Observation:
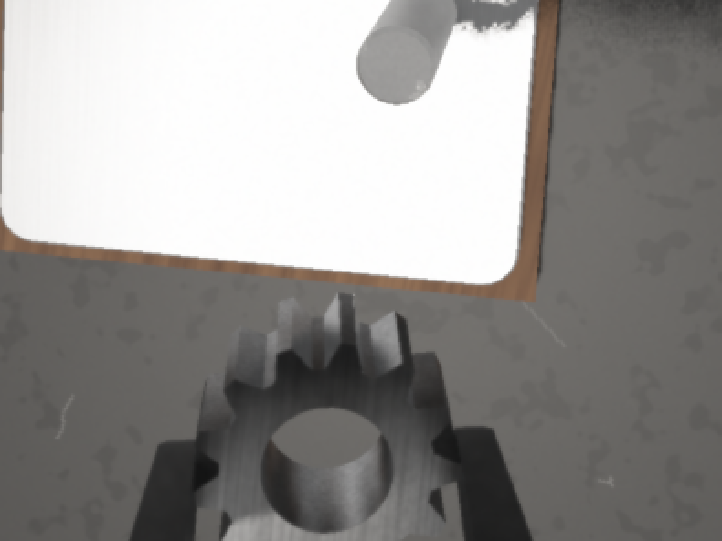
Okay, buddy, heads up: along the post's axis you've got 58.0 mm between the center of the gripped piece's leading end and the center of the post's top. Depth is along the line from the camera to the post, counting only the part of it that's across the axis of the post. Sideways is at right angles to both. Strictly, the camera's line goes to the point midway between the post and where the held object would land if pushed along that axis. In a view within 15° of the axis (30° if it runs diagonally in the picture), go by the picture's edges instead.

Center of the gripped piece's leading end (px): x=325, y=410
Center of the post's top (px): x=395, y=66
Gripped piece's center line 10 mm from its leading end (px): x=326, y=456
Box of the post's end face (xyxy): [359, 31, 431, 101]
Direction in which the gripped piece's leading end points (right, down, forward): [-0.07, -0.14, 0.99]
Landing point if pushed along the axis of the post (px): x=390, y=226
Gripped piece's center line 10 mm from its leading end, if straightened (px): x=309, y=456
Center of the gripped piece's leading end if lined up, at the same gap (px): x=331, y=195
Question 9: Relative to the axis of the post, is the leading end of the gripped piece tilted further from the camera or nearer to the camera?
Further
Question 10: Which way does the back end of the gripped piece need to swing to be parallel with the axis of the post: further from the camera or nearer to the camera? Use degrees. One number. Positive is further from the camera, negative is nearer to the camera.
4
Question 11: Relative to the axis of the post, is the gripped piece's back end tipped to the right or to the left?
Right
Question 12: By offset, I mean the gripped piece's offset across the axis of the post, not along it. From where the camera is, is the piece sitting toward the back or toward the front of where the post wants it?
back
